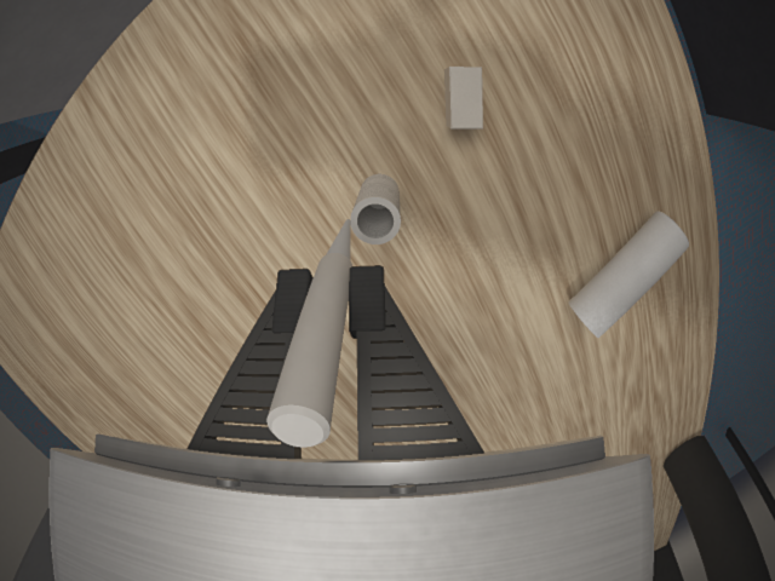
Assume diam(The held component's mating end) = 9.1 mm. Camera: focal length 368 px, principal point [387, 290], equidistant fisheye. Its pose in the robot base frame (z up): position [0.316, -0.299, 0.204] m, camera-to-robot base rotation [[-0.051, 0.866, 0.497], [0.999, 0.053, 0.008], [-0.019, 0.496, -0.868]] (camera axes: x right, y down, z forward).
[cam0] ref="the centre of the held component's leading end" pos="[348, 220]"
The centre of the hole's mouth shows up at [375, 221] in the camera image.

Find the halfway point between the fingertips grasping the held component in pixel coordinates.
[331, 273]
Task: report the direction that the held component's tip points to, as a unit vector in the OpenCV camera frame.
[-0.01, -0.48, 0.88]
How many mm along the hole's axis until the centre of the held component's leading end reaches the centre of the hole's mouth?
9.8 mm
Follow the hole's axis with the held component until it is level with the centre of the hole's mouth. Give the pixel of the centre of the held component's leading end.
[350, 213]
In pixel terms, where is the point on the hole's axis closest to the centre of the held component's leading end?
[374, 229]
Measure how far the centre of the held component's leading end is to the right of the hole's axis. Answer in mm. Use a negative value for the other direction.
-11.3
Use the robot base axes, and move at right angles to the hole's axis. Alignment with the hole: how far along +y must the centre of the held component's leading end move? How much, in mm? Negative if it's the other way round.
10.9
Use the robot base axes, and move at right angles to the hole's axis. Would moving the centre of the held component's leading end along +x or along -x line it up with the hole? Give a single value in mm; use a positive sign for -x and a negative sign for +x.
-3.1
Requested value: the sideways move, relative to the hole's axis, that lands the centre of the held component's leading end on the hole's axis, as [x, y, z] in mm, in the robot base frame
[3.1, 10.9, 0.0]
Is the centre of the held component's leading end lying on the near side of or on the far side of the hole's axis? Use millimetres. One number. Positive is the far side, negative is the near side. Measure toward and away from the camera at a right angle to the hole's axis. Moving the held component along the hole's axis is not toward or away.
-0.8
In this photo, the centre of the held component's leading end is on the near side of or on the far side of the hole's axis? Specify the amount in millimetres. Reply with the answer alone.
0.8 mm to the near side
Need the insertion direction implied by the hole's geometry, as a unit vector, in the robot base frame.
[0.00, 0.00, -1.00]
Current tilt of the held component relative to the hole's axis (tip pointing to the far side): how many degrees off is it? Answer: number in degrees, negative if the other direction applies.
1
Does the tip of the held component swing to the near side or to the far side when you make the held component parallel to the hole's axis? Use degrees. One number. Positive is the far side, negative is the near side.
-1
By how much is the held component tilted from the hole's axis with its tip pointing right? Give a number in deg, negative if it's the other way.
-2
